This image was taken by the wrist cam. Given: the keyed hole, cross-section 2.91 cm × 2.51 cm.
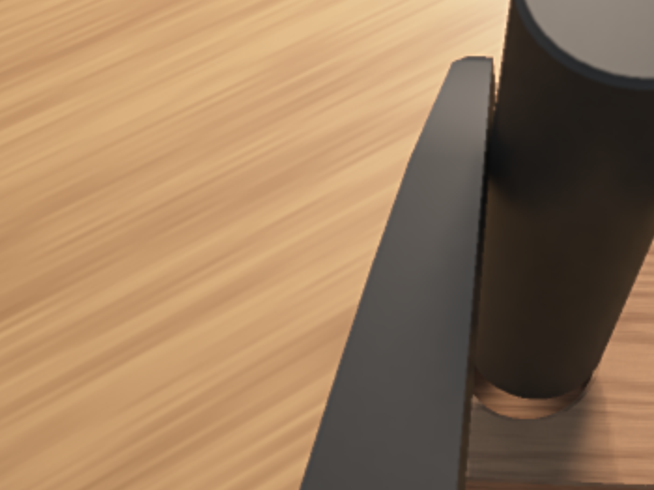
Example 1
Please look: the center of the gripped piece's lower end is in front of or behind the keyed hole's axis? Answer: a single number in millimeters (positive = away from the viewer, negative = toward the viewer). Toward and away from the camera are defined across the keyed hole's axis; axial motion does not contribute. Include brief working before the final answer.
Tip at [535, 332], keyed hole at [528, 349]
Gap along the axis ≈ 9.8 mm
Pushed straight in, it lands at [537, 353]
Its miss has a component of 4.6 px toward the viewer
Scale that way ≈ 5.21 px/mm
Offset = 4.6 / 5.21 = 0.9 mm
Answer: -0.9
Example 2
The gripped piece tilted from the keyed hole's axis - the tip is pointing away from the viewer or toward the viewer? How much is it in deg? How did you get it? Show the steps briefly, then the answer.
Tip at [535, 332]
50 mm back along its center line: [575, 190]
If it were straight, that would be at [524, 187]
The difference has a component of 6.5 px toward the viewer
At about 6.39 px/mm, that's 6.5 / 6.39 = 1.0 mm
Its rear end leans asin(1.0 / 50) = 1° that way, so its tip points away from the viewer
Answer: away, 1°
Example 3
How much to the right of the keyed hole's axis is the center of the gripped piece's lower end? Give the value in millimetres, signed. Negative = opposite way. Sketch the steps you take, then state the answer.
Tip at [535, 332], keyed hole at [528, 349]
Gap along the axis ≈ 9.8 mm
Pushed straight in, it lands at [537, 353]
Its miss has a component of 8.5 px to the right
Scale that way ≈ 5.52 px/mm
Offset = 8.5 / 5.52 = 1.5 mm
Answer: 1.5
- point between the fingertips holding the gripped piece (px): [589, 72]
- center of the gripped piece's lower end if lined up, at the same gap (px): [526, 328]
